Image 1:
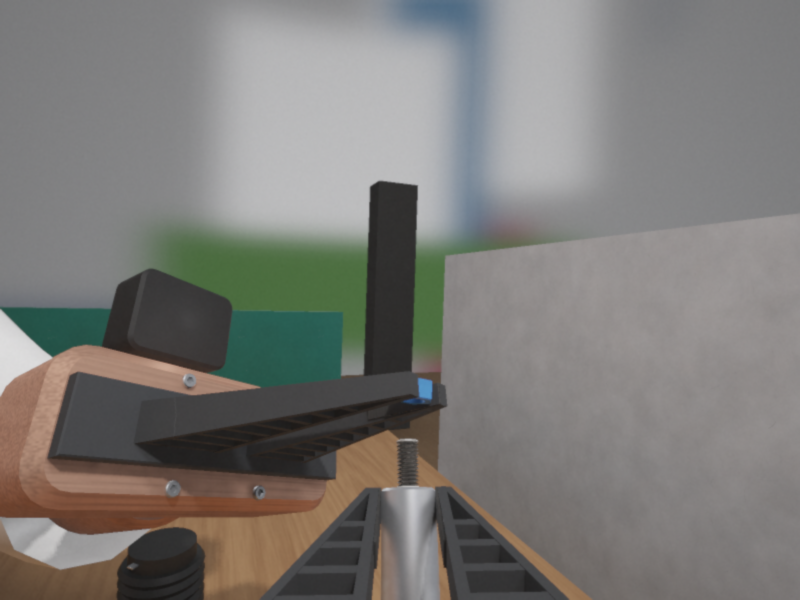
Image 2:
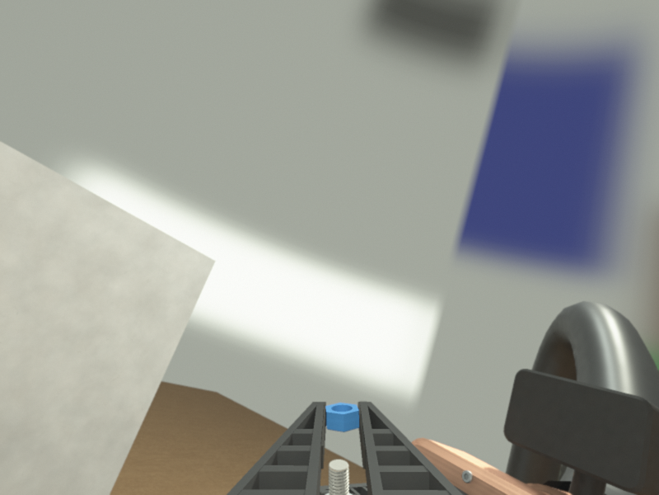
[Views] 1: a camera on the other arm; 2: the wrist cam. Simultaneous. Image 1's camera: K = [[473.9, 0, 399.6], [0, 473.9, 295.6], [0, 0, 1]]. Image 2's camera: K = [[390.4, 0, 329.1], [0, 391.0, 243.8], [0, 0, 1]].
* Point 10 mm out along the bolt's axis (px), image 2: (338, 430)
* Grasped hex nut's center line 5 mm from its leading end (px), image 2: (341, 408)
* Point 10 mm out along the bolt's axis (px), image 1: (406, 403)
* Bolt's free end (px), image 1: (407, 440)
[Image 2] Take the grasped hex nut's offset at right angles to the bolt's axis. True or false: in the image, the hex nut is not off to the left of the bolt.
True
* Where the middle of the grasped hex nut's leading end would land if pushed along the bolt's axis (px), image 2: (342, 459)
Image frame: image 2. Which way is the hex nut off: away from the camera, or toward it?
away
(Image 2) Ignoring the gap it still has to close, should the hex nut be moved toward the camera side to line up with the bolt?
Yes
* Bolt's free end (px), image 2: (338, 464)
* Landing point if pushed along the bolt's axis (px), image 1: (414, 439)
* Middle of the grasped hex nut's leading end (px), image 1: (413, 400)
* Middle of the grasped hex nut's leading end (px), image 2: (342, 425)
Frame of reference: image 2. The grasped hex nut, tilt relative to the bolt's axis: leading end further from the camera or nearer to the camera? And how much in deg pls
5° nearer
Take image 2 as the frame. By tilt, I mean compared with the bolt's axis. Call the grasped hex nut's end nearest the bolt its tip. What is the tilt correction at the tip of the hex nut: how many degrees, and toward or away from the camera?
5° away from the camera
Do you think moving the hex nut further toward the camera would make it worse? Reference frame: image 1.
Yes
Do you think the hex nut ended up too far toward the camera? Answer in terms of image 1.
Yes
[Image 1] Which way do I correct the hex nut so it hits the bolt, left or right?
left
